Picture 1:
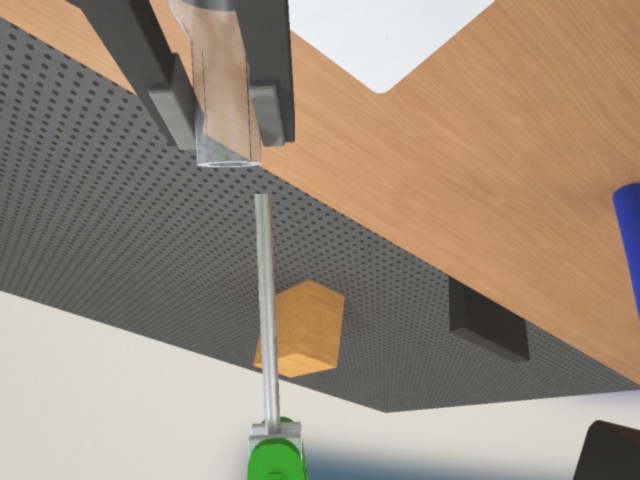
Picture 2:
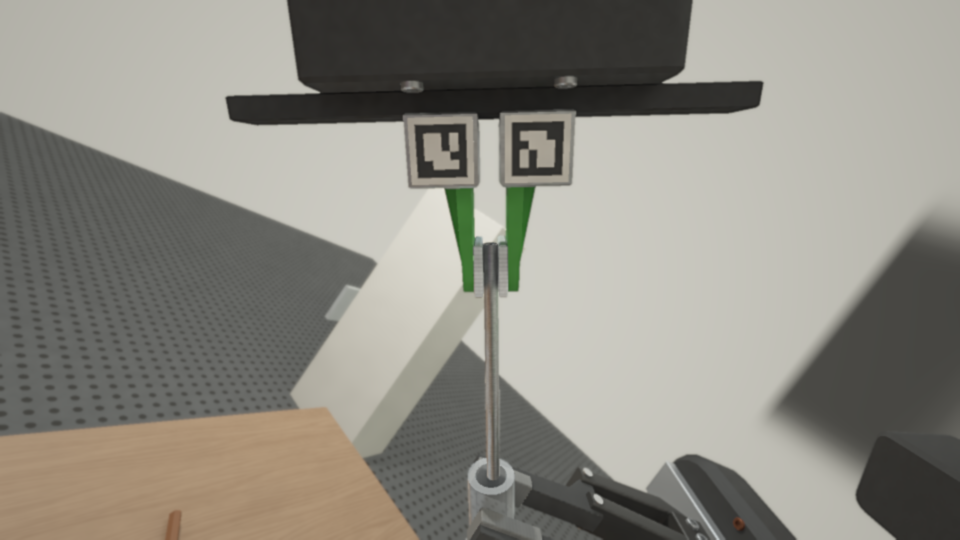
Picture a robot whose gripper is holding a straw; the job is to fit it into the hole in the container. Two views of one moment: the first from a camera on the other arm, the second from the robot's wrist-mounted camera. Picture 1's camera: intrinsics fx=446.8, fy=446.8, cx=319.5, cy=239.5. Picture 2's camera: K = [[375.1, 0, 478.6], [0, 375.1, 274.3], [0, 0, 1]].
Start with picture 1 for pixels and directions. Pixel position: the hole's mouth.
(230, 164)

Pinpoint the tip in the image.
(262, 193)

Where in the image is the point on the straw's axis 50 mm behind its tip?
(270, 370)

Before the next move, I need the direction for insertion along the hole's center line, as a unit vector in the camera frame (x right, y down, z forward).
[-0.03, -1.00, -0.09]

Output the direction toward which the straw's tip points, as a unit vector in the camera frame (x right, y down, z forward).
[-0.03, -1.00, -0.09]

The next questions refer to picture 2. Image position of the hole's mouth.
(491, 475)

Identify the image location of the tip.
(493, 475)

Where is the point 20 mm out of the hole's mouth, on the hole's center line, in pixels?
(490, 429)

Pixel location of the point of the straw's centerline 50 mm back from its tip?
(491, 343)

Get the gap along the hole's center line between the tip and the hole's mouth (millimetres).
8 mm

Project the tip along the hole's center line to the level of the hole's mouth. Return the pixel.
(493, 494)

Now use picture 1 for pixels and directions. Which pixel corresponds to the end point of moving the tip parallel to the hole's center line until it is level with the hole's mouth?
(261, 163)

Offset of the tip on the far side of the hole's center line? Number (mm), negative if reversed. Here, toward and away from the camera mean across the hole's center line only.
-2

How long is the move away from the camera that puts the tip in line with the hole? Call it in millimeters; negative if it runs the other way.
2

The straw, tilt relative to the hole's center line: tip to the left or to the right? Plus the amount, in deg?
0.0 degrees

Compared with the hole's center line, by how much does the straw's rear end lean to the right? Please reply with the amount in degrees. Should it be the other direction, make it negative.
0.0

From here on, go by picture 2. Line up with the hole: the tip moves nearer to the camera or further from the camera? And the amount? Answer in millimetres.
further, 9 mm

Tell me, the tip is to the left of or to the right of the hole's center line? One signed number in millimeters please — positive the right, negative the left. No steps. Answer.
1

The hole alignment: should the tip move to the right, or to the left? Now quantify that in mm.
left, 1 mm
